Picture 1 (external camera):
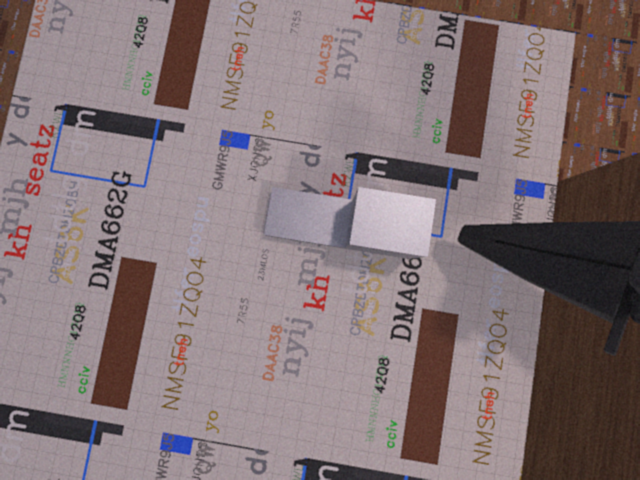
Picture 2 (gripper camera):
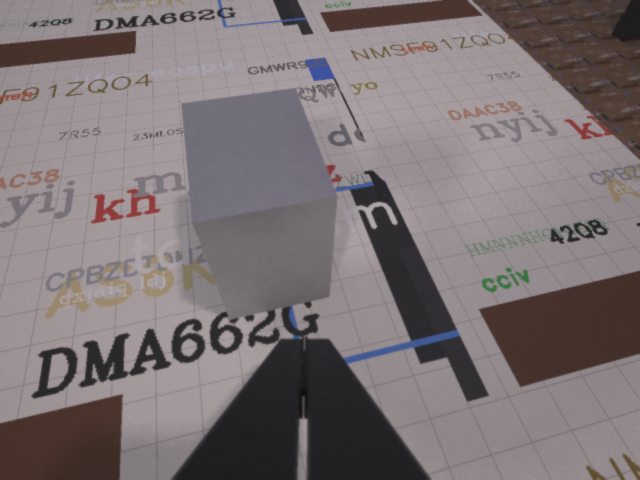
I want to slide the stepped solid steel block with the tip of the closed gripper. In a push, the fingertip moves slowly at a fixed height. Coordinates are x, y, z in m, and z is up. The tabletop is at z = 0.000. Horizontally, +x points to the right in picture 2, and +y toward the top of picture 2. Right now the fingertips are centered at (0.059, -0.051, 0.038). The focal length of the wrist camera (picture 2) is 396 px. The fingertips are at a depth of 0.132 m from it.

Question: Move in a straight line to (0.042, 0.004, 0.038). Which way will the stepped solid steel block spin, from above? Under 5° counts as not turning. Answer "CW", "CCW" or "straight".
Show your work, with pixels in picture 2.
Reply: The push goes from (304, 348) to (266, 220).
In picture 2, it goes mostly up.
The center of mass is at (257, 193). Projected to the push's height, it's at (255, 180).
The push's line passes through the center of mass.
Pushing up, through the center of mass, slides it with almost no turn.
Answer: straight

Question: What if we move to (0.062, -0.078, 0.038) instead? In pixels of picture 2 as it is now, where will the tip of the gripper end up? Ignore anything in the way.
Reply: (311, 437)
